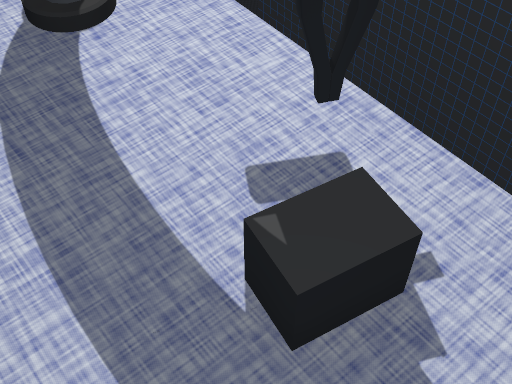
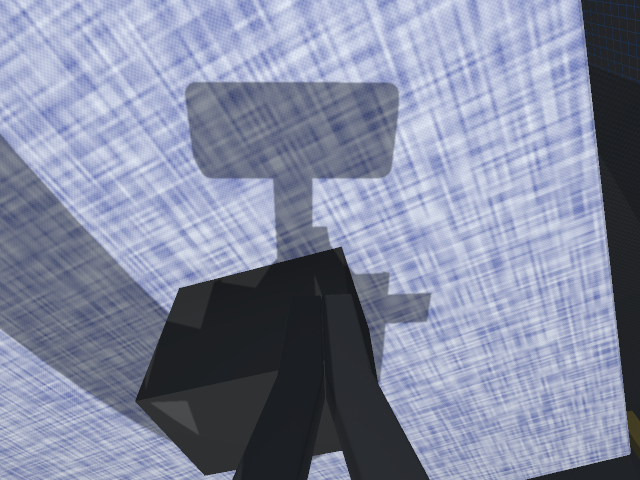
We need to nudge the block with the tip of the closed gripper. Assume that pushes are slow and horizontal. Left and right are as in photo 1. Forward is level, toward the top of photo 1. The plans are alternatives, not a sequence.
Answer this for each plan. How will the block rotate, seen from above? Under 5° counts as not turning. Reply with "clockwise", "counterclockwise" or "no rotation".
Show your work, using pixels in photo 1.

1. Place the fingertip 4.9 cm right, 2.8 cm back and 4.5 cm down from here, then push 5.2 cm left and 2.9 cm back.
Center of mass: [327, 257]
Path: [395, 176] to [322, 209]
Looking along the push, its line passes 2.7 cm right of the center of mass.
Pushing on the right turns it counterclockwise.
Answer: counterclockwise

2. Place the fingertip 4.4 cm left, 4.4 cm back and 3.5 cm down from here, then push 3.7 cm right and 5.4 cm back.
Center of mass: [327, 257]
Path: [259, 183] to [321, 251]
Looking along the push, its line passes 1.1 cm right of the center of mass.
Pushing on the right turns it counterclockwise.
Answer: counterclockwise

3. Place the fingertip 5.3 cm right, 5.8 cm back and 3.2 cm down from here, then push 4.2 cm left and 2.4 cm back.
Center of mass: [327, 257]
Path: [413, 196] to [350, 226]
Looking along the push, its line passes 0.1 cm left of the center of mass.
That leaves almost no lever to turn it.
Answer: no rotation

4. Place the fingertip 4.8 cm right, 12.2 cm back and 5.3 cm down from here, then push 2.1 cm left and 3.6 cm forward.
Center of mass: [327, 257]
Path: [415, 302] to [373, 252]
Looking along the push, its line passes 2.6 cm right of the center of mass.
Pushing on the right turns it counterclockwise.
Answer: counterclockwise
